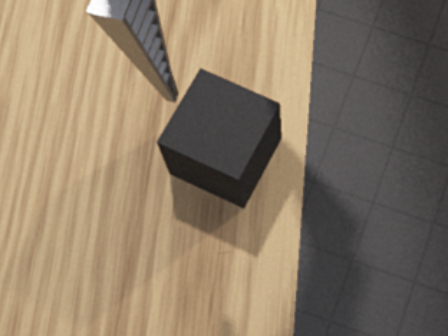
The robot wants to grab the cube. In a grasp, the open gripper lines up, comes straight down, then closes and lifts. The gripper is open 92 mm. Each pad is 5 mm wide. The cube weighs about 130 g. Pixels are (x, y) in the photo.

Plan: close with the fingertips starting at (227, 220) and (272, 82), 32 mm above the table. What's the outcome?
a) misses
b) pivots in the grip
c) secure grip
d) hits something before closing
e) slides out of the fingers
c
